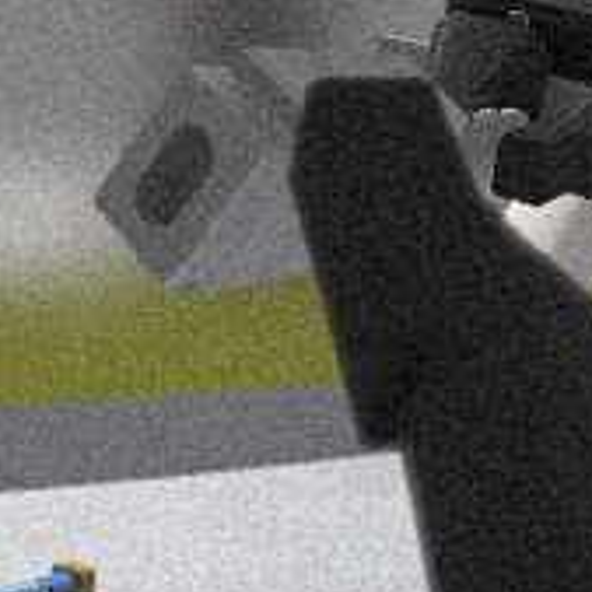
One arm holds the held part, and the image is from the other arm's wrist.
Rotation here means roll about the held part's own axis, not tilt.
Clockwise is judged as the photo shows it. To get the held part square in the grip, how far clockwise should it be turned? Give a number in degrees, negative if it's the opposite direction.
-27

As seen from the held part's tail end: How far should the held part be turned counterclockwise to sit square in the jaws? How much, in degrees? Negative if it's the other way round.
-27

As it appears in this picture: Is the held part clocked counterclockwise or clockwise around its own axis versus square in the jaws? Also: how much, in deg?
Clockwise, 27 degrees

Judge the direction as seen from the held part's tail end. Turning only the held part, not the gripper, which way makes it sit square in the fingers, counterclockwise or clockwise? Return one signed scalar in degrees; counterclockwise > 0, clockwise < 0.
-27
